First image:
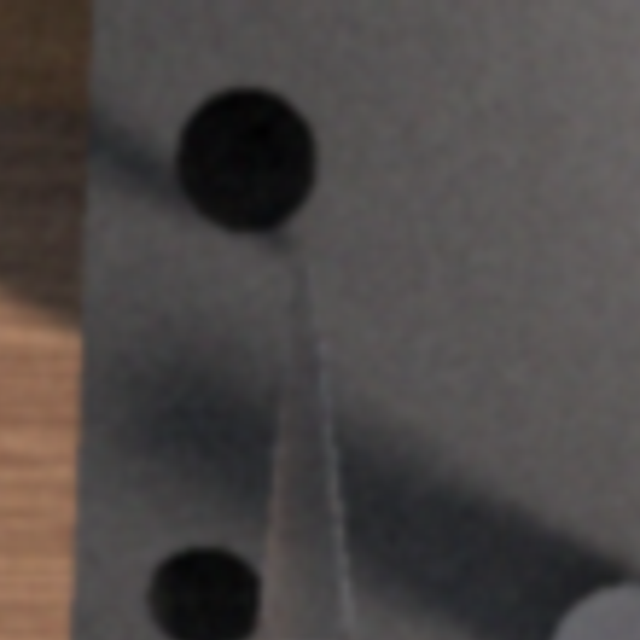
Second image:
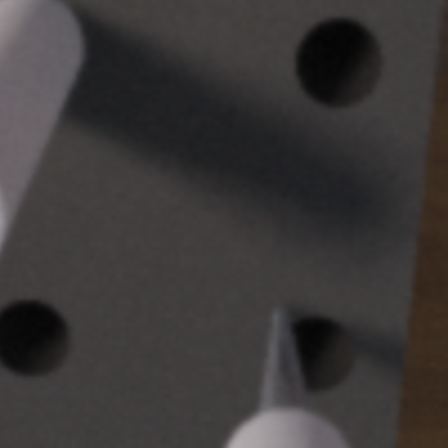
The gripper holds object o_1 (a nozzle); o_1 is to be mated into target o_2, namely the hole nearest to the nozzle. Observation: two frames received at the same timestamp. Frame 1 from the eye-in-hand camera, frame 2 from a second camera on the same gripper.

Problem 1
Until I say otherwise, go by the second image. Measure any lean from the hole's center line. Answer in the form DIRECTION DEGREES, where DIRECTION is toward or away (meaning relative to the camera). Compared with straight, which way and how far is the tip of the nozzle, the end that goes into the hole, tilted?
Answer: away 2

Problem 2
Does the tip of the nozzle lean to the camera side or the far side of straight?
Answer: It leans to the far side, by 2°.

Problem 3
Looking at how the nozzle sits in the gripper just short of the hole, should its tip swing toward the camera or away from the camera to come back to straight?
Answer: Its tip should swing 2° toward the camera.

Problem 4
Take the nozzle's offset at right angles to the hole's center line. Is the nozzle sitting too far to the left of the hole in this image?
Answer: Yes

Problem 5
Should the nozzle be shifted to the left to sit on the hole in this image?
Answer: No

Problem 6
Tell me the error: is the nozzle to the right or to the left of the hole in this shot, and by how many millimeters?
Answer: To the left, 4.0 millimeters

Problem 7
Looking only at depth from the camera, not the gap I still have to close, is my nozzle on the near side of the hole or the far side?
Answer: It's on the near side.
